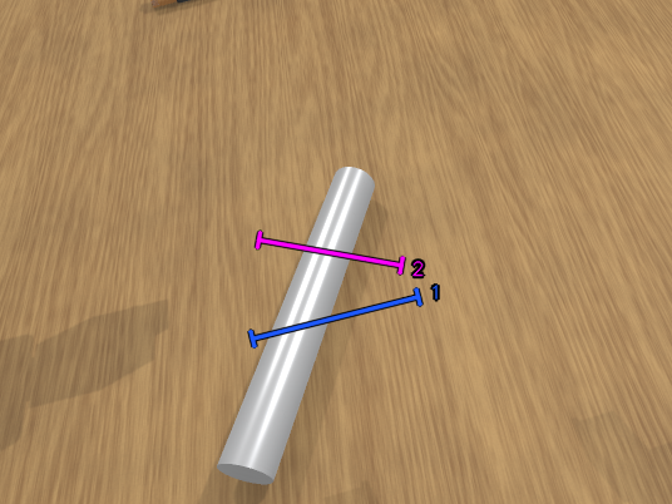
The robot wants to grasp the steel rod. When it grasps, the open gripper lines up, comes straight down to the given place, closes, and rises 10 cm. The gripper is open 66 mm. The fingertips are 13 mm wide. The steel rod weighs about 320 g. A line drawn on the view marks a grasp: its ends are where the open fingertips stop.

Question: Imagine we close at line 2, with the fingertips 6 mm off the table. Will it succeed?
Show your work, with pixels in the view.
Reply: Open fingertips: (258, 240) and (401, 265)
Way in: clear.
The fingers overlap it by 13 mm from their tips.
Width at the pads: 19 mm
Once gripped, the pads press on it head-on.
Weight: about 320 g
Center of mass: (308, 303), 29 mm horizontally from the middle of where it's gripped
The pads can hold that.
Answer: Yes
